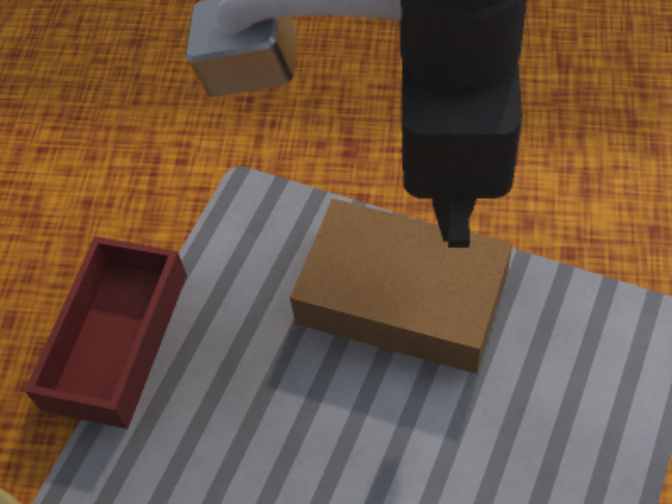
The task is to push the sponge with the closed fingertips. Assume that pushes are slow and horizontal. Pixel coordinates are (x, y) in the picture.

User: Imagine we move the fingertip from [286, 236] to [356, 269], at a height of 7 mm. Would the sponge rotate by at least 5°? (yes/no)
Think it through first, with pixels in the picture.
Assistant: In the picture, it goes mostly right.
The center of mass is at [402, 284]. Projected to the push's height, it's at [403, 291].
The push's line passes through the center of mass.
Pushing right, through the center of mass, slides it with almost no turn.
Answer: no
